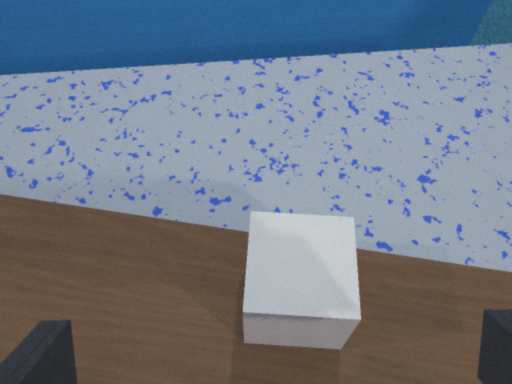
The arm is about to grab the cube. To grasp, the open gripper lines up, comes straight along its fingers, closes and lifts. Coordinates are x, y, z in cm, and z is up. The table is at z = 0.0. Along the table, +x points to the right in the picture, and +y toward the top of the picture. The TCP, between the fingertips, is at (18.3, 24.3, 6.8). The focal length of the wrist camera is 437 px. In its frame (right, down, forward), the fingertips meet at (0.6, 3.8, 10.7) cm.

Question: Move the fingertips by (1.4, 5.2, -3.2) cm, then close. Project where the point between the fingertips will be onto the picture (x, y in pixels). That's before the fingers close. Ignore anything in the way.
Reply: (308, 225)

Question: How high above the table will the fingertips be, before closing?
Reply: 3.6 cm

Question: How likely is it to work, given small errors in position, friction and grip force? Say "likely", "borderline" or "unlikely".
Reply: likely

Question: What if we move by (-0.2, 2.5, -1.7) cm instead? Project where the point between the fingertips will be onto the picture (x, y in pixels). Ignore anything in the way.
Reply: (267, 278)

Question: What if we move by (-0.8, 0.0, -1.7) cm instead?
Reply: (245, 364)
